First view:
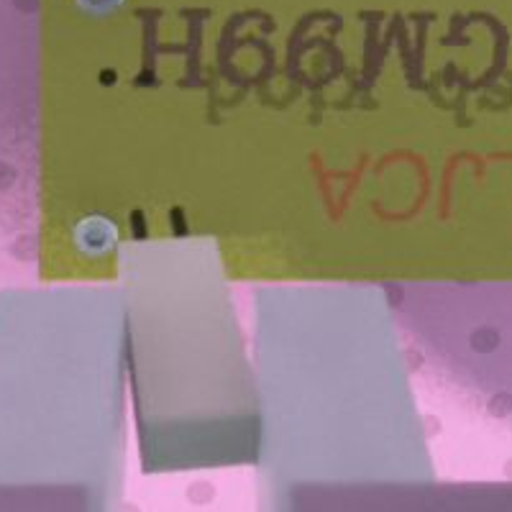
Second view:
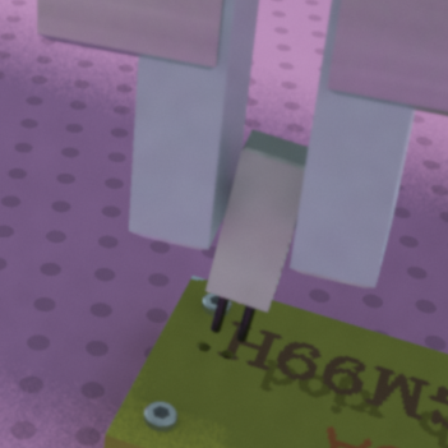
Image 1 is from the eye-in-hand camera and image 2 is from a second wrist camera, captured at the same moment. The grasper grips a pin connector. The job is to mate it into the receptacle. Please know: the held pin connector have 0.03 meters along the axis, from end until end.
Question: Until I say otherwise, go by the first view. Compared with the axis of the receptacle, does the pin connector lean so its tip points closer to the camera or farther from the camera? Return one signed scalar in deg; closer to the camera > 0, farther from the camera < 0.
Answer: 2.2
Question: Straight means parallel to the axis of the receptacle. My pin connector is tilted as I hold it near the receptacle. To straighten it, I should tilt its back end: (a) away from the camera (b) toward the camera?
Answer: b
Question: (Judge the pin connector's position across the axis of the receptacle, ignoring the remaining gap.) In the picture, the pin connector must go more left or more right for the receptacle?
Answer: More left
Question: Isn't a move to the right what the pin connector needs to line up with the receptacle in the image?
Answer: No
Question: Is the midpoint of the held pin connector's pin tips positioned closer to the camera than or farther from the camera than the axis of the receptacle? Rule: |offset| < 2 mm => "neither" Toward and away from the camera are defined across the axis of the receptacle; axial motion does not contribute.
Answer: Farther
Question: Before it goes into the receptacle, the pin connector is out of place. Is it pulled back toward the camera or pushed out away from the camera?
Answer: Pushed out
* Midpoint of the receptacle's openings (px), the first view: (126, 78)
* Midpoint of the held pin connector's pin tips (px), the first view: (156, 214)
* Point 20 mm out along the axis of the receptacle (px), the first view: (128, 175)
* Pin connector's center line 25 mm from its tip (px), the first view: (193, 399)
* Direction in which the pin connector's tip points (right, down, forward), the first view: [-0.14, -0.30, 0.94]
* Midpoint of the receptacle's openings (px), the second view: (215, 349)
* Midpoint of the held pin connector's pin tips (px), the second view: (228, 333)
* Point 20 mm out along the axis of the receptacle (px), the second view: (236, 236)
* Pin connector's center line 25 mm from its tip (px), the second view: (272, 180)
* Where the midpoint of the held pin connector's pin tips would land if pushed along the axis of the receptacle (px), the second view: (217, 394)
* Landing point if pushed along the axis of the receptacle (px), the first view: (153, 159)
